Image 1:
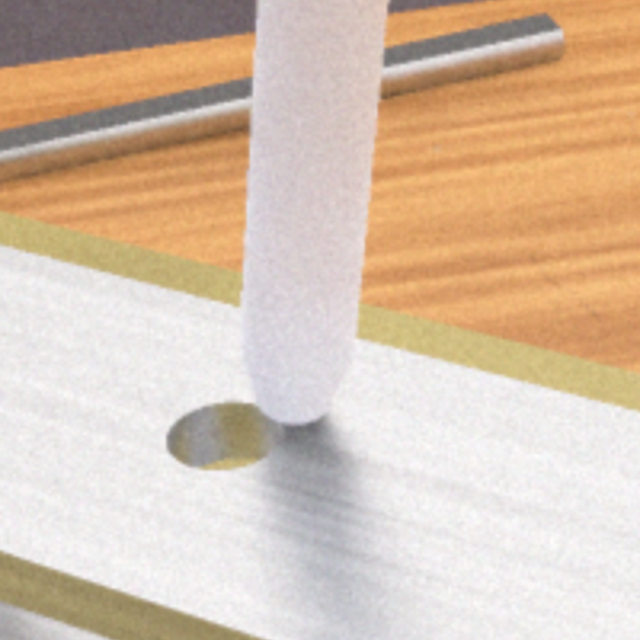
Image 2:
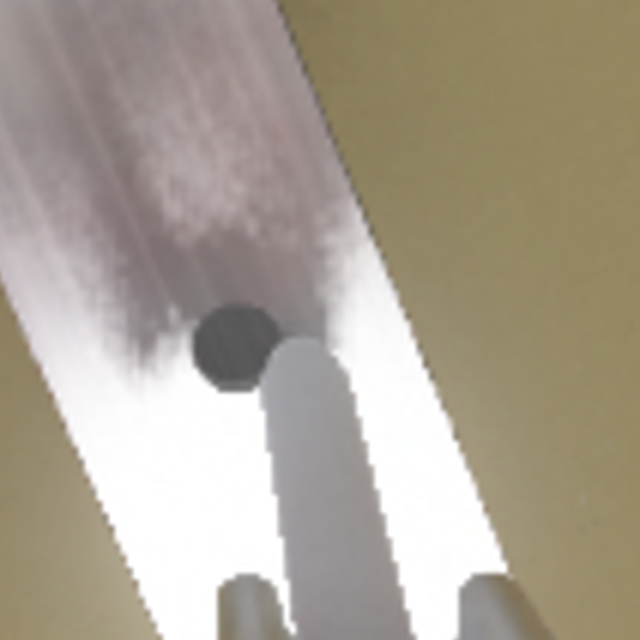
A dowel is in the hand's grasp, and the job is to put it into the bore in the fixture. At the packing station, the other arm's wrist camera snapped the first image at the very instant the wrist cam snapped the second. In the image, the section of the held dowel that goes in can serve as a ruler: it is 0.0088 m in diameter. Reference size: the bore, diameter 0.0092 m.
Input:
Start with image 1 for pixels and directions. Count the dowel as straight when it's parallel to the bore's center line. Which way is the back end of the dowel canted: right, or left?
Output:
It's canted right.
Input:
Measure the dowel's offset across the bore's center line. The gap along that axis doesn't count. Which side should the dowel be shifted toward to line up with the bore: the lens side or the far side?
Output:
the lens side
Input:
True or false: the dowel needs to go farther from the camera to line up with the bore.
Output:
False
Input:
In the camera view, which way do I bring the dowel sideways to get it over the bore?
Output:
To the left
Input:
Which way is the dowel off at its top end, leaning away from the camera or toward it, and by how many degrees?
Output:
Toward the camera, 13°
